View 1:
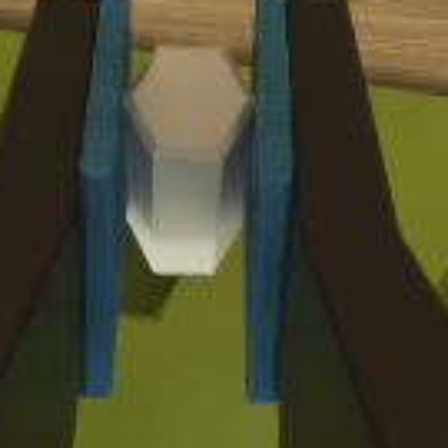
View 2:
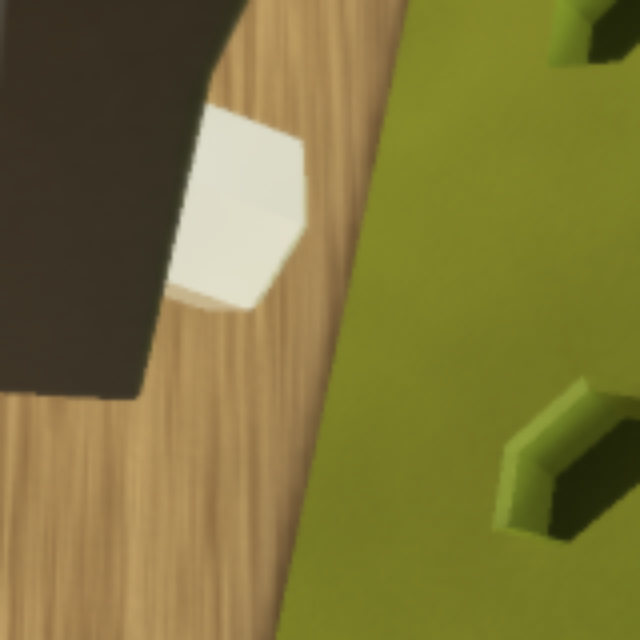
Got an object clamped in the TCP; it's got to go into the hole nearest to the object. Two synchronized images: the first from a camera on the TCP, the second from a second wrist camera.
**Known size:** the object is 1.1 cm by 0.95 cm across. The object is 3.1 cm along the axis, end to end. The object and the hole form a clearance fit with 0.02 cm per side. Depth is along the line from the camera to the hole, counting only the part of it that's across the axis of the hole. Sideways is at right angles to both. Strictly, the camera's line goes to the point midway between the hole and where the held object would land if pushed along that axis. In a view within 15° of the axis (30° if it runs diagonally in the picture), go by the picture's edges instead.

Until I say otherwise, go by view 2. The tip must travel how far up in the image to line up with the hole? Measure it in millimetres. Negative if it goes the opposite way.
0.1
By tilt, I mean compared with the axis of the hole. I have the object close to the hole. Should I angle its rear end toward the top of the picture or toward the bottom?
Top
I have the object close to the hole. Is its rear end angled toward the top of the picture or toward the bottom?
Bottom
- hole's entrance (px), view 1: (137, 265)
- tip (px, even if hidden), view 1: (184, 225)
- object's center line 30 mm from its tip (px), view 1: (189, 101)
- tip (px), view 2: (260, 231)
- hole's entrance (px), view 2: (572, 459)
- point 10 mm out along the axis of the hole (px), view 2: (458, 375)
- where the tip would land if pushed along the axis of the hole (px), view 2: (572, 460)
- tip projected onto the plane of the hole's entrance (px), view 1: (136, 264)
